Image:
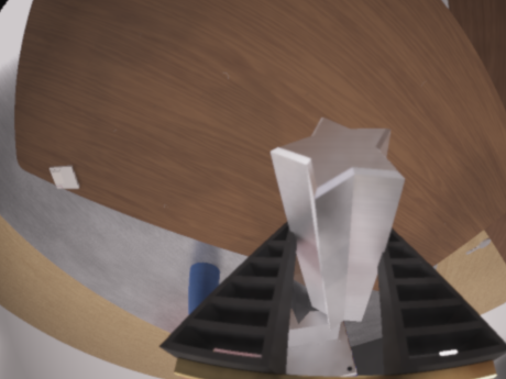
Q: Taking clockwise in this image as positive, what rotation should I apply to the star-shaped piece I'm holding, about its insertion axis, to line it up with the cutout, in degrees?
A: -12°

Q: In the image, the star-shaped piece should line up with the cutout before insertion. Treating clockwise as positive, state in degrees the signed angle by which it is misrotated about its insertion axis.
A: +12°

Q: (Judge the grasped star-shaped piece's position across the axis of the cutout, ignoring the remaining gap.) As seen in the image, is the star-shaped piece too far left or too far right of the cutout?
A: Too far right

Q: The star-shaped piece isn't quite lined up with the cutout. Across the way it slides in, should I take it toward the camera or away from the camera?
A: away

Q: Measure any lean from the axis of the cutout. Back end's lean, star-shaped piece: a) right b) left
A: b

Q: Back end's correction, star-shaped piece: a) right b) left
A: a

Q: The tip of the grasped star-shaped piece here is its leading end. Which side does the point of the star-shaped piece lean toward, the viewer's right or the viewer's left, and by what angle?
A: The viewer's right, 3°

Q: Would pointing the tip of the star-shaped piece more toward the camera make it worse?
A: No
